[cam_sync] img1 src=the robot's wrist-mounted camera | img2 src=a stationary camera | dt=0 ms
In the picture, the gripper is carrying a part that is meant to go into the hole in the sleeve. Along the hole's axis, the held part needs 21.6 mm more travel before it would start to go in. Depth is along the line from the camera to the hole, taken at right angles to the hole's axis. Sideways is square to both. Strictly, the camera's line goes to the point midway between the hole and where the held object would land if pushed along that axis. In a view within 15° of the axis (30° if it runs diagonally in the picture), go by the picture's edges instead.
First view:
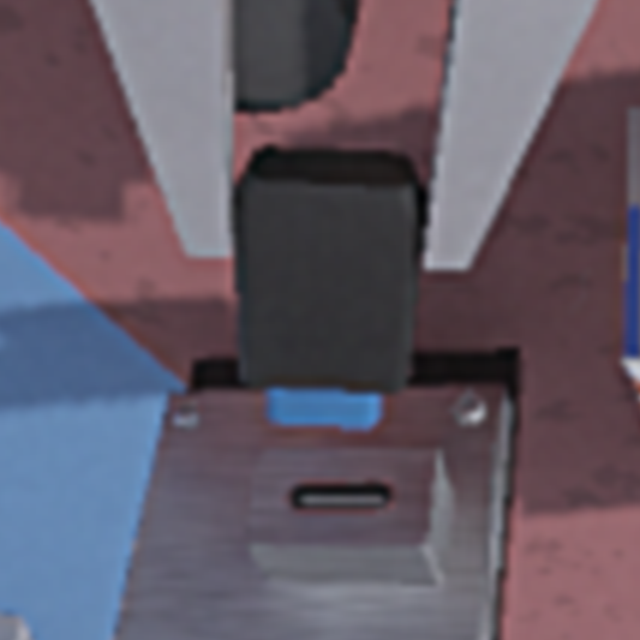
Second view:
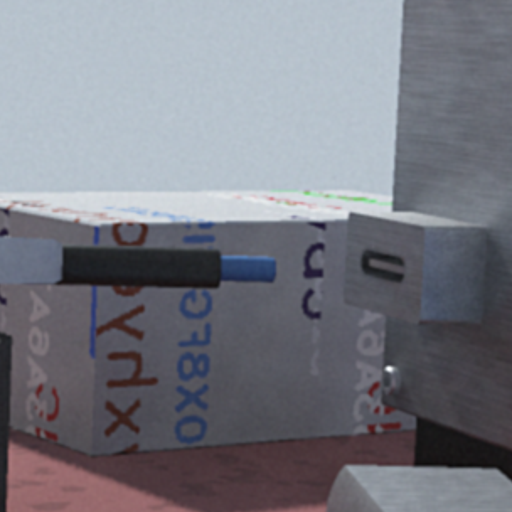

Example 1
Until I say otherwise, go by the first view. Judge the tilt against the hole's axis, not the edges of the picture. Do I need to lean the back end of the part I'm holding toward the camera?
No.
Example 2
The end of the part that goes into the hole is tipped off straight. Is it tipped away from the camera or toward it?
away
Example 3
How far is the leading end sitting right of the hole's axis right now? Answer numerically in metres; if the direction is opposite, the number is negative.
0.0026
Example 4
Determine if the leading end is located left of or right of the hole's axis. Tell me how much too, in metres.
Right, 0.0026 m
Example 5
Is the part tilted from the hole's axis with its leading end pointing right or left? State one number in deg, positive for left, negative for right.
14
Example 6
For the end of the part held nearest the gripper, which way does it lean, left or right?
right
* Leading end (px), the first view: (322, 412)
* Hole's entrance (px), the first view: (340, 496)
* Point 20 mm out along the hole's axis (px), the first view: (307, 424)
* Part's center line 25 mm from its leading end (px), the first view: (325, 305)
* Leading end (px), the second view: (268, 269)
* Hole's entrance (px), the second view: (382, 266)
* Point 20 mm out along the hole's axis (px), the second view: (282, 266)
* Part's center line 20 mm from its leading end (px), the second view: (156, 266)
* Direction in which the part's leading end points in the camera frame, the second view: [0.99, 0.02, 0.13]
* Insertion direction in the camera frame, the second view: [0.92, -0.01, 0.39]
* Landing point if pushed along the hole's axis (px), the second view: (375, 269)
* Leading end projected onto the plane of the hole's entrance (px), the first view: (357, 491)
